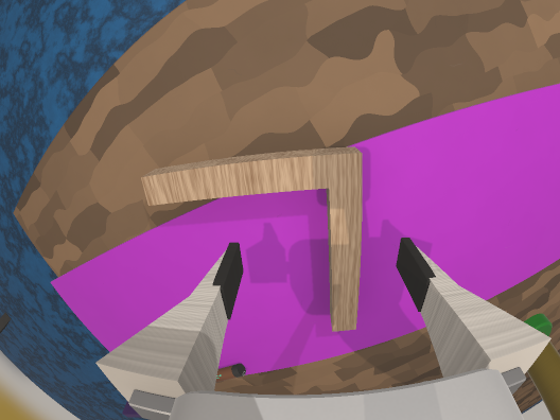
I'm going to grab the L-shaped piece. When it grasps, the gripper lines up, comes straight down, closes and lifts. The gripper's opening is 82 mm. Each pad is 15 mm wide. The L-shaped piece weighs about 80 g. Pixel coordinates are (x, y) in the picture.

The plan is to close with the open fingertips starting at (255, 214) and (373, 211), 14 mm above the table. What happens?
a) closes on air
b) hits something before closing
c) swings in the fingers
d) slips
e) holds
e
